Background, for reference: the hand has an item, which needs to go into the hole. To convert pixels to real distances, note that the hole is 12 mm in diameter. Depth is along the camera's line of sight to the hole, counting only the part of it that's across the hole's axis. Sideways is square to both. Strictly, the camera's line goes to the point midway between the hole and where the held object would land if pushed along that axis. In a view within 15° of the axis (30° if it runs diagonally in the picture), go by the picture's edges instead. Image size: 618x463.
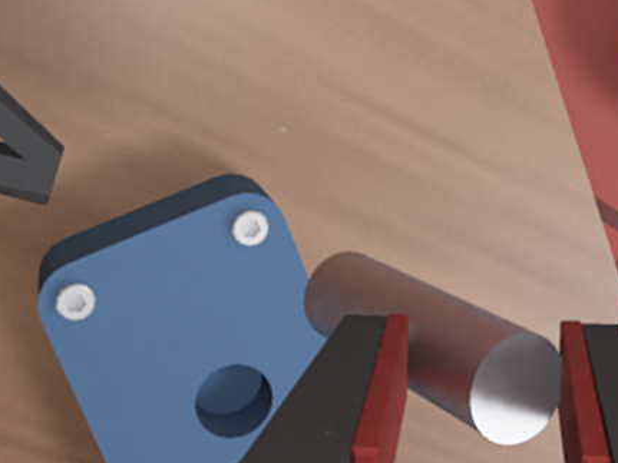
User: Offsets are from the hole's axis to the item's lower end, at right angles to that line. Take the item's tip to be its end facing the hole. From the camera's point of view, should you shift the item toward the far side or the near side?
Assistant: The far side

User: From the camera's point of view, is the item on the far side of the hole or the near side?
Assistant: The near side

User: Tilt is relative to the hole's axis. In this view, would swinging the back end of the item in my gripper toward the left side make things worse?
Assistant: No

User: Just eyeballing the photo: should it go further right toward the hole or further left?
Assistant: It should go further left.
